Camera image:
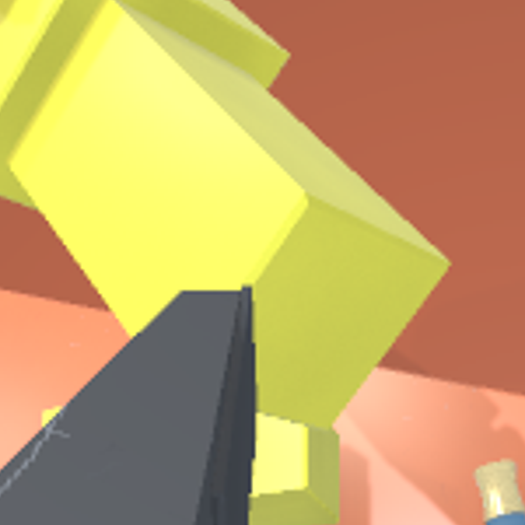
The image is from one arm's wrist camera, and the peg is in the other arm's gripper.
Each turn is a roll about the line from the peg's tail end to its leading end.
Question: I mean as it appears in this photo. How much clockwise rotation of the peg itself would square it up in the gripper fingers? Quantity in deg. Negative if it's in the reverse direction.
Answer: 19.5

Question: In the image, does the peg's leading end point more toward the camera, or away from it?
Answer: toward
